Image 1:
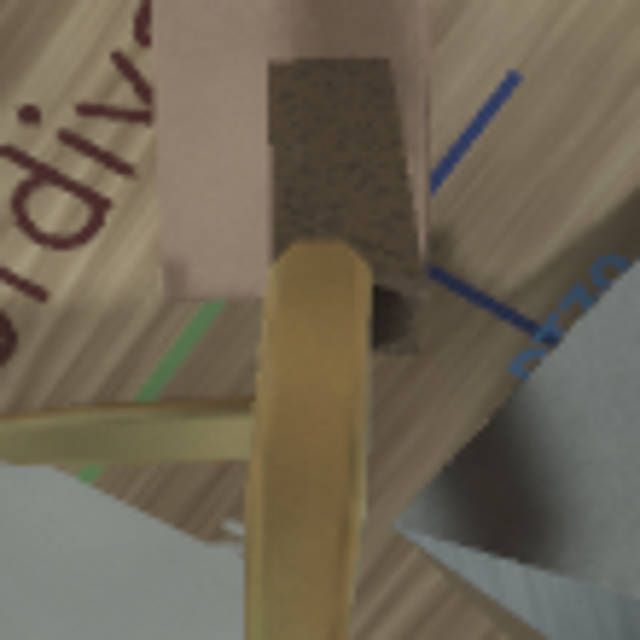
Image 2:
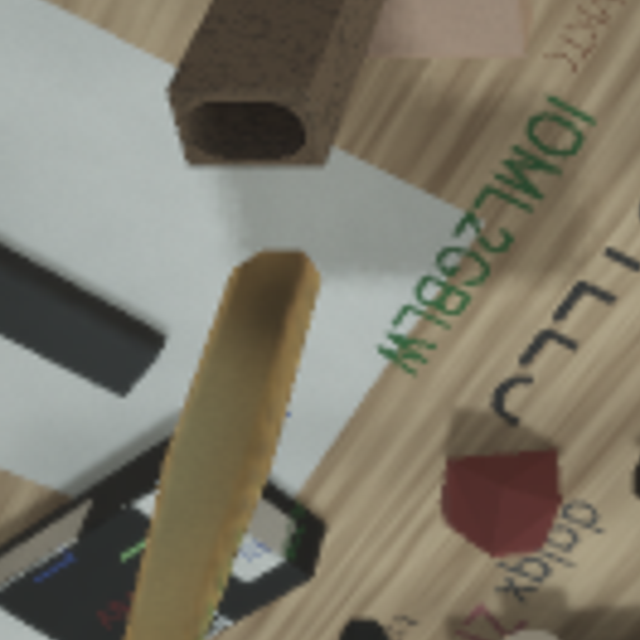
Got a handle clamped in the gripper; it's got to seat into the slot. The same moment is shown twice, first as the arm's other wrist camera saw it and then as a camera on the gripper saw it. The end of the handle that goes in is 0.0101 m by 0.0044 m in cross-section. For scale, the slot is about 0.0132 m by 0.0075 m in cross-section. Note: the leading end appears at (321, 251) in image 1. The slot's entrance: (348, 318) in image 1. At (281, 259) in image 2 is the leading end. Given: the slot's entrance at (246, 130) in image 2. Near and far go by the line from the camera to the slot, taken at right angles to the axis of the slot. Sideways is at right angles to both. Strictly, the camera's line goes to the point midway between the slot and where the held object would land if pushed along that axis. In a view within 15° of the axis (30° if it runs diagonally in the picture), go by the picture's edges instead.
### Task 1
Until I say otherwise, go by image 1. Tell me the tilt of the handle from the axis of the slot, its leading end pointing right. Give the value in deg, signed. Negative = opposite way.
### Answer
4
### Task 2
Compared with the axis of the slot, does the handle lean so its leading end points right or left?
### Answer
right
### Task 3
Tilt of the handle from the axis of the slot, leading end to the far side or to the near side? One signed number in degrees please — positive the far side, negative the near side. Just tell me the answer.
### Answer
-4
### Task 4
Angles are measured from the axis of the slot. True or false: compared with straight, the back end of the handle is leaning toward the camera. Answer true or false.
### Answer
false
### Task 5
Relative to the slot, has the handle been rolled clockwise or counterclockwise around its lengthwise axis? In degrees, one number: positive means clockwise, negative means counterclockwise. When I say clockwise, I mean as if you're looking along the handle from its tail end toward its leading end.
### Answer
0
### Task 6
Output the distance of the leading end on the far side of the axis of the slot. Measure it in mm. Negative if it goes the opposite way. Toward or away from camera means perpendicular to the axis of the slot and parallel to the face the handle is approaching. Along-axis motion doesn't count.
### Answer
-12.6
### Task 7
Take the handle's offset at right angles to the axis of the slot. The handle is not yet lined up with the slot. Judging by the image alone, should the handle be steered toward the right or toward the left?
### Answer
Toward the right
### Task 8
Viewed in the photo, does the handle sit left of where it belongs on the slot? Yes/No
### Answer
Yes
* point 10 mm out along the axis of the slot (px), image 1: (353, 373)
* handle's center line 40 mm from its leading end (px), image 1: (303, 544)
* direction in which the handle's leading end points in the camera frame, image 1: [0.03, -0.46, 0.89]
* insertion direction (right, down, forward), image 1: [-0.05, -0.38, 0.92]
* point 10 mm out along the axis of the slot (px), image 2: (223, 183)
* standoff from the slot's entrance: 7.3 mm
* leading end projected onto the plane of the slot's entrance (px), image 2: (295, 220)
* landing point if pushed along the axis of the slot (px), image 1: (318, 214)
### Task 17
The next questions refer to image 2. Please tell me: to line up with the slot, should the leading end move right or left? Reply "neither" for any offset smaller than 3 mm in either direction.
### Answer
left
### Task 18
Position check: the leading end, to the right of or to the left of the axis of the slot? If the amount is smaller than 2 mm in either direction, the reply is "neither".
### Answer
right
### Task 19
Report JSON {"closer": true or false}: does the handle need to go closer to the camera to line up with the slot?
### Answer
{"closer": true}
